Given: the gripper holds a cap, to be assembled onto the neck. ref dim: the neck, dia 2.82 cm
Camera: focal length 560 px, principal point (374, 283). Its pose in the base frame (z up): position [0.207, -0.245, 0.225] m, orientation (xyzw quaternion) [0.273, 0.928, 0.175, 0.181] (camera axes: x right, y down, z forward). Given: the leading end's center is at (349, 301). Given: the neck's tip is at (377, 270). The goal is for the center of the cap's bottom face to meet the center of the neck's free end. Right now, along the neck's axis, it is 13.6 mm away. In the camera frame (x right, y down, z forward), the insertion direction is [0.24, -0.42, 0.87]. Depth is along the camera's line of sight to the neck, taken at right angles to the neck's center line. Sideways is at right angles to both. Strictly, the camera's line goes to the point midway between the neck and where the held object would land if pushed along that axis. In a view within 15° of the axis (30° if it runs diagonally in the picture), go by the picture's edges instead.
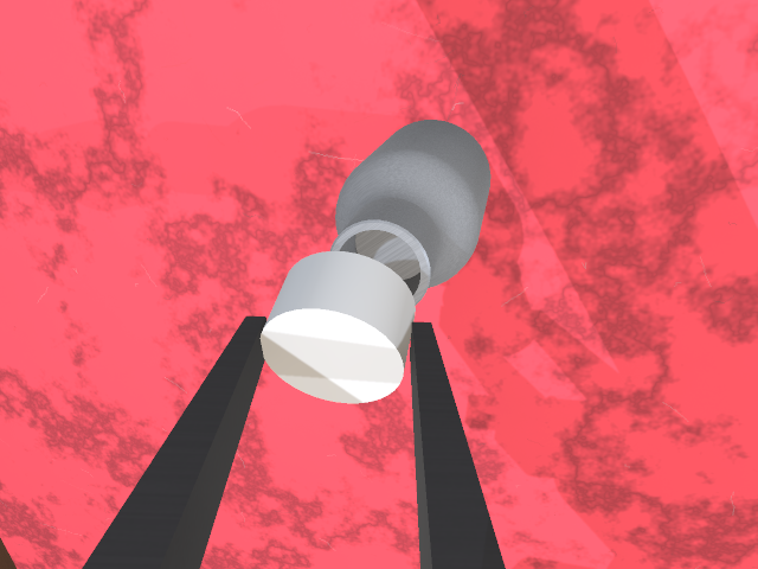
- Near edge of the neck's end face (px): (402, 230)
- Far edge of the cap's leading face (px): (325, 336)
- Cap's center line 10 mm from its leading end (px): (339, 331)
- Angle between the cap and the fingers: 19°
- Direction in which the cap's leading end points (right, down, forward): [0.19, -0.69, 0.70]
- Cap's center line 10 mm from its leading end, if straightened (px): (337, 320)
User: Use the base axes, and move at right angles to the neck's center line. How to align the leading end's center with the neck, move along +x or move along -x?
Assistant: -x
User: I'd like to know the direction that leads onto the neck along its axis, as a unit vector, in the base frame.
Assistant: [0.00, 0.00, -1.00]
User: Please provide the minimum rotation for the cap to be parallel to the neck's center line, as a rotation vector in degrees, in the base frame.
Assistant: [16, -9, 0]
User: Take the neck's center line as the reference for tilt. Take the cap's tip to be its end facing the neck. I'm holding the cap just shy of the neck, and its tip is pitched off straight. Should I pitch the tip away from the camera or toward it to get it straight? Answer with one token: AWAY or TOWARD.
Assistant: AWAY
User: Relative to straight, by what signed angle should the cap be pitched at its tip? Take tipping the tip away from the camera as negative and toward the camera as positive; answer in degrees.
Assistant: -15°
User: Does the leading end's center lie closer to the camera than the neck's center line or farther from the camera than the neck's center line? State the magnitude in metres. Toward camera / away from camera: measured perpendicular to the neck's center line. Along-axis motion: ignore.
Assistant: 0.004 m farther
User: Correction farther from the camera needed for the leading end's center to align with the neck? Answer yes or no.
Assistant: No
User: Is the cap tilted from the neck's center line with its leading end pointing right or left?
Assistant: Left
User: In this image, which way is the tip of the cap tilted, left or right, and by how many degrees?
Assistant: Left, 10 degrees
